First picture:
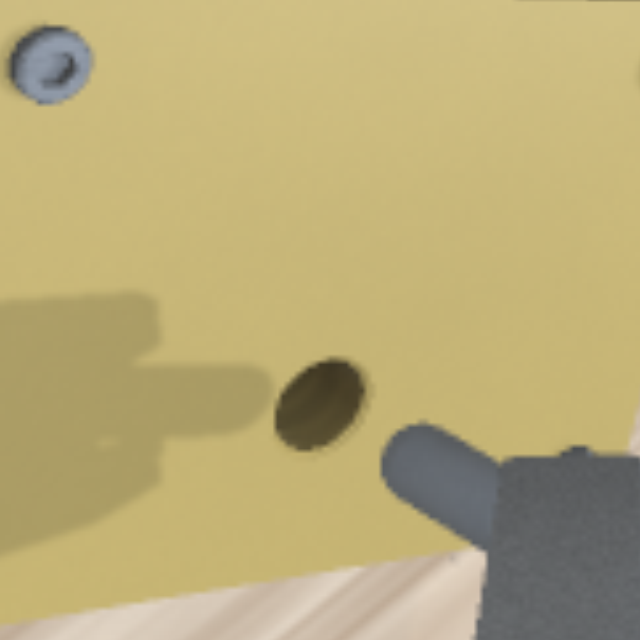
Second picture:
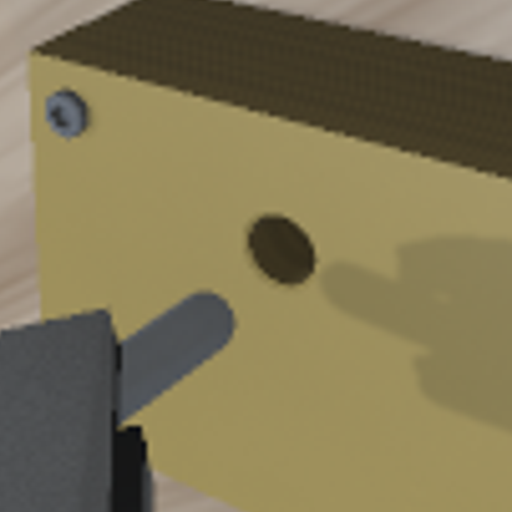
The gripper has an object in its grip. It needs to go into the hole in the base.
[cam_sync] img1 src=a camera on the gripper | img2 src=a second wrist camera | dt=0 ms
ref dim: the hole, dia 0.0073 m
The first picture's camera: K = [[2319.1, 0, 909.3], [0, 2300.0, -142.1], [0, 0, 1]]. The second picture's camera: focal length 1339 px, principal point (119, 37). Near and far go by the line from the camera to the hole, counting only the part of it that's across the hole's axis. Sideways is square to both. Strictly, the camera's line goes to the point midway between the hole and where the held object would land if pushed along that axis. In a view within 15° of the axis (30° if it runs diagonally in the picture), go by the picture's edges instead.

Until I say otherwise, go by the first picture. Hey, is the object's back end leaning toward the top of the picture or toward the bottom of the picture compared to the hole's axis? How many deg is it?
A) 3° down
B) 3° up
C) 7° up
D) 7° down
C
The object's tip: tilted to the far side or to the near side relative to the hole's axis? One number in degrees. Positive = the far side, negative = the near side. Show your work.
Tip at (396, 448)
10 mm back along its center line: (489, 505)
If it were straight, that would be at (472, 516)
The difference has a component of 6.8 px to the far side
At about 10.28 px/mm, that's 6.8 / 10.28 = 0.7 mm
Its back end leans asin(0.7 / 10) = 4° that way, so its tip points to the near side
Answer: -4
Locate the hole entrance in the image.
(322, 408)
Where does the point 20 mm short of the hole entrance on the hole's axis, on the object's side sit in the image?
(468, 540)
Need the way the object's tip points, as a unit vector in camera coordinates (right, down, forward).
[-0.76, -0.23, 0.60]
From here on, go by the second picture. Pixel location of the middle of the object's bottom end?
(223, 308)
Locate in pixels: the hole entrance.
(279, 252)
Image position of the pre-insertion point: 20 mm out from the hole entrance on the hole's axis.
(158, 354)
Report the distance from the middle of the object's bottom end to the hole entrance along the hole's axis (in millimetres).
9.3
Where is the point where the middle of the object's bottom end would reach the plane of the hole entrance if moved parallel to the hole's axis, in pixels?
(275, 264)
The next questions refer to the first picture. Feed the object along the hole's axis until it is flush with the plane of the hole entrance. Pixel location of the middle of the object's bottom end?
(330, 390)
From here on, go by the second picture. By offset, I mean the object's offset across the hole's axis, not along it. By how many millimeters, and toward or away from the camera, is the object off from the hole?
1.3 mm away from the camera.
